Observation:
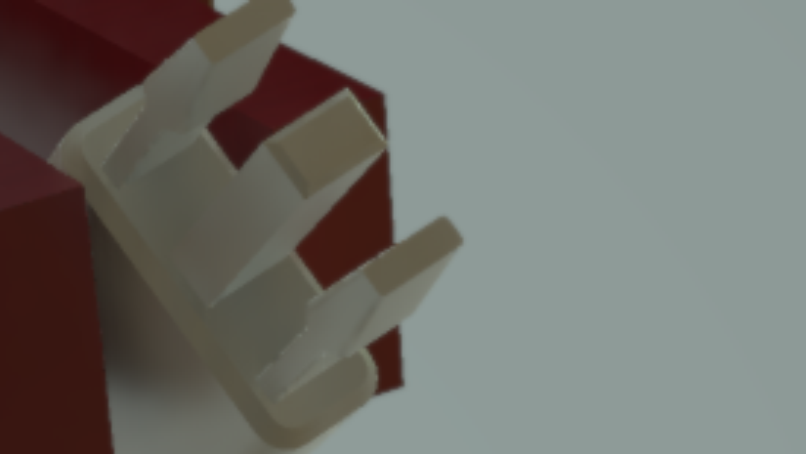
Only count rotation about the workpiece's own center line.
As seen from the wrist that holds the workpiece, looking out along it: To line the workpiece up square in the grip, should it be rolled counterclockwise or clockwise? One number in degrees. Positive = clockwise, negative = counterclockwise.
-15

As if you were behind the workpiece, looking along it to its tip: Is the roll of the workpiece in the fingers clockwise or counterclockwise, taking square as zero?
clockwise
